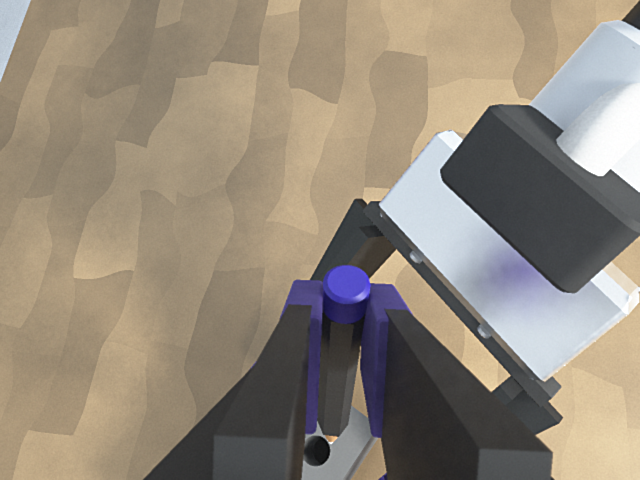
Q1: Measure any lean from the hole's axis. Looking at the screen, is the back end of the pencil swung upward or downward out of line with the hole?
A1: upward
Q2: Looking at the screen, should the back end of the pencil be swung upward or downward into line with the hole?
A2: downward
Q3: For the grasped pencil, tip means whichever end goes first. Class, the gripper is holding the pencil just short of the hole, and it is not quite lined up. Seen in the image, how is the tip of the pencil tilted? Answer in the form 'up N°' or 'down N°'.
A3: down 18°
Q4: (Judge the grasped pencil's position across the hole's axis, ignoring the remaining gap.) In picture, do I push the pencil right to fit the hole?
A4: No
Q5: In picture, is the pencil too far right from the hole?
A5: Yes
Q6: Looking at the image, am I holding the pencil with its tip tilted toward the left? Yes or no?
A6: Yes
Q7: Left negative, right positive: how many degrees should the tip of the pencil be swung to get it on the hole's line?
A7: 8°
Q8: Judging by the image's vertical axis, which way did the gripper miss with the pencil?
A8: Up
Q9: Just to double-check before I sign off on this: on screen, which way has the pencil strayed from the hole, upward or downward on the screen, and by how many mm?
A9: Upward, 2.8 mm
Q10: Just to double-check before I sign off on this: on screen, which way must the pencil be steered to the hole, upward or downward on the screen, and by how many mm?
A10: Downward, 2.8 mm
